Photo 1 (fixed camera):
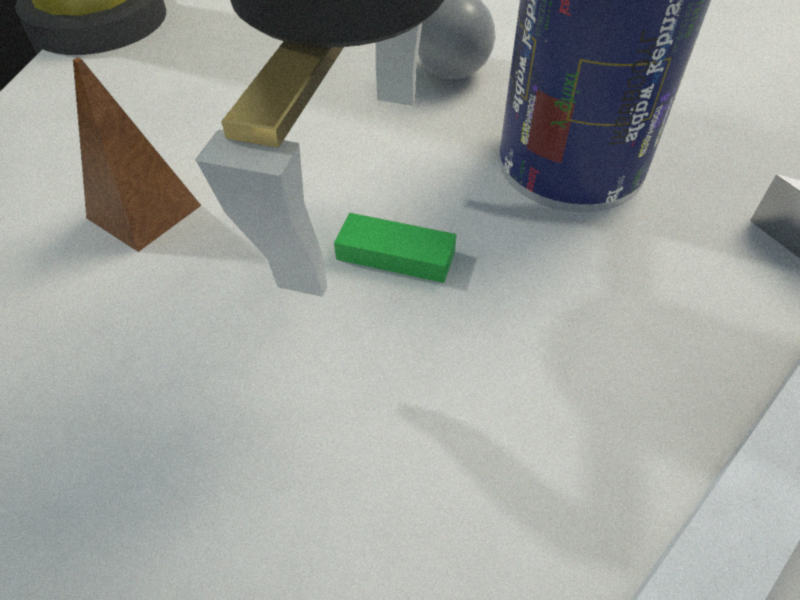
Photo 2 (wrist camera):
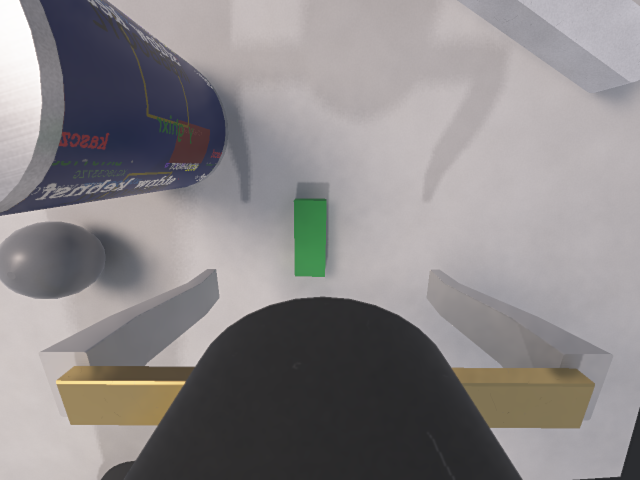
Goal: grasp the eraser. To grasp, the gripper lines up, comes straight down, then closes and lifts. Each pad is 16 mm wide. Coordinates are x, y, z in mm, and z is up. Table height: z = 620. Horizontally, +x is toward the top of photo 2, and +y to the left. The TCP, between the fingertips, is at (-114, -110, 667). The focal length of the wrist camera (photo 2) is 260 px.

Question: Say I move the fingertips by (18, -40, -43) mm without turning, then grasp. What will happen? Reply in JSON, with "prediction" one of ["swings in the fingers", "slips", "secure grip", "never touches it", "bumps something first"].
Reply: {"prediction": "bumps something first"}

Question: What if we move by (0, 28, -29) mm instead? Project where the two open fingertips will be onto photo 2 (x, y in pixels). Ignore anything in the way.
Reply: (190, 263) and (364, 263)

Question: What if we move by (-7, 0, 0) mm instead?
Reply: (219, 296) and (426, 296)

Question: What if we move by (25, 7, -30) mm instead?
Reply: (220, 224) and (401, 223)

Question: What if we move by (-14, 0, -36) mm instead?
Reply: (241, 279) and (404, 279)

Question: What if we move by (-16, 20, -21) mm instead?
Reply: (201, 292) and (378, 292)

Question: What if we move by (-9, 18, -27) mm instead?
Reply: (207, 278) and (380, 278)

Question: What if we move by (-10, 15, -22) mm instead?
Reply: (209, 284) and (387, 284)
